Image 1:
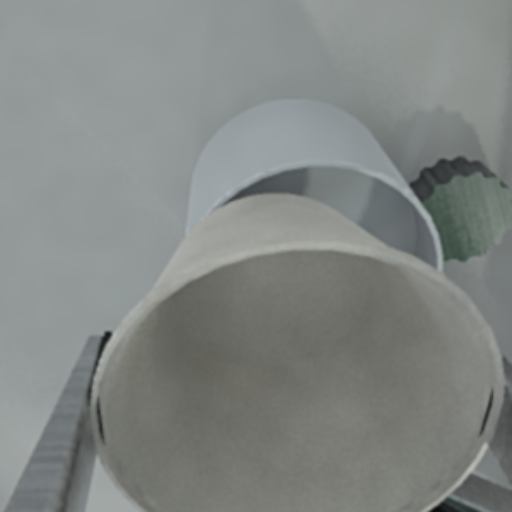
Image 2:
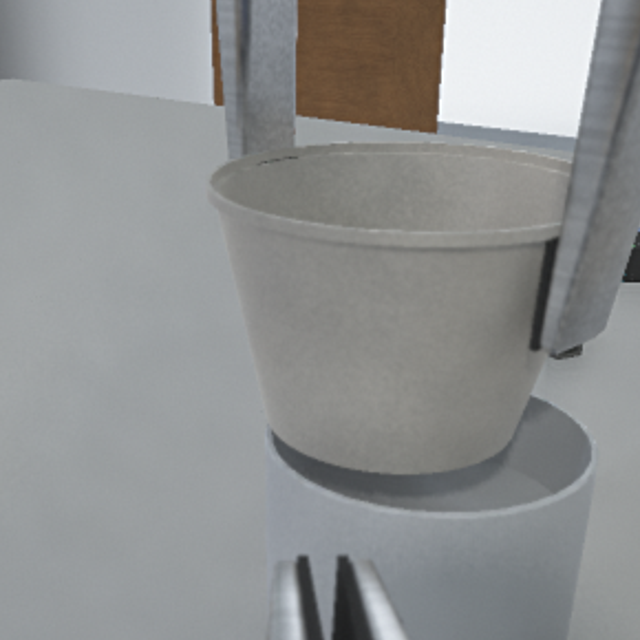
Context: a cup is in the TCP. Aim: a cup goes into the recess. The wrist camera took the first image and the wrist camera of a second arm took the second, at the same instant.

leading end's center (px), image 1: (270, 288)
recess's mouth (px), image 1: (311, 285)
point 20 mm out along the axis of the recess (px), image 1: (323, 332)
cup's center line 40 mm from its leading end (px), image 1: (292, 398)
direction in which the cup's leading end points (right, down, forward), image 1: [-0.03, -0.49, 0.87]
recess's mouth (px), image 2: (427, 433)
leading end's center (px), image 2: (387, 414)
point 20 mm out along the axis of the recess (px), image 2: (434, 336)
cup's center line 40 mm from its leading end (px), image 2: (404, 216)
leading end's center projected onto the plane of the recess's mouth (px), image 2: (387, 417)
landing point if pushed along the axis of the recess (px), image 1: (270, 286)
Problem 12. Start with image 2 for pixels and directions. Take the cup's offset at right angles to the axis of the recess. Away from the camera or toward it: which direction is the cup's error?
Away from the camera.
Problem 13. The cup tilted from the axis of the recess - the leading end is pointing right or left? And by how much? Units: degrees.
left, 1 degree
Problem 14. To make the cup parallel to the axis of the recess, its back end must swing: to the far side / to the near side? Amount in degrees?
far side, 1 degree
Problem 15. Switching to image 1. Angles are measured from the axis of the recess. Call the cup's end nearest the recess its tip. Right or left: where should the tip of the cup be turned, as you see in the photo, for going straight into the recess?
right
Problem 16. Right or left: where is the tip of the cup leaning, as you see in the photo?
left
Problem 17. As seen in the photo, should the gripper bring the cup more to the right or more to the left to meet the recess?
It should bring it more to the right.
